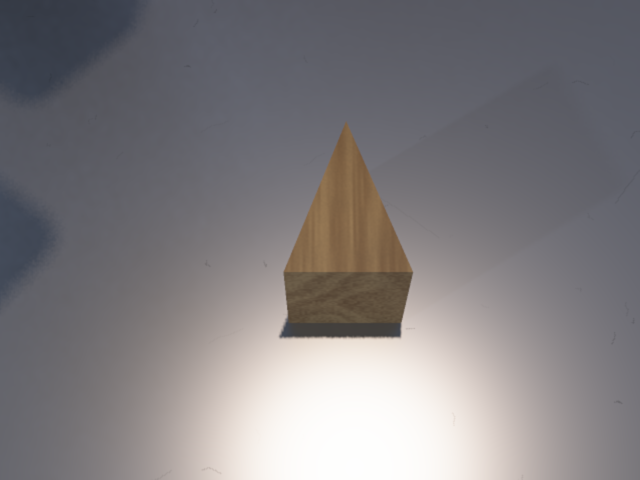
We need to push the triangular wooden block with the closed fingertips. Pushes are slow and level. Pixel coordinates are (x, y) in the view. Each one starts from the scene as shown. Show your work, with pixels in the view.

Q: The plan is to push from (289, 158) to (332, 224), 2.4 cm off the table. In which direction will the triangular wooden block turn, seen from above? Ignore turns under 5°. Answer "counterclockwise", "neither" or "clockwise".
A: Center of mass: (345, 248)
The line of the push goes through the center of mass.
The fingertip meets that side 40° from head-on, so it slides along it, and the force ends up left of the center of mass.
That turns it clockwise.
Answer: clockwise

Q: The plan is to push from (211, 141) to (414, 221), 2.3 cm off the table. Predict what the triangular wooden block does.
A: Center of mass: (345, 248)
Looking along the push, its line passes 1.8 cm left of the center of mass.
Pushing on the left turns it clockwise.
Answer: It slides, and turns clockwise by about 70° (seen from above).
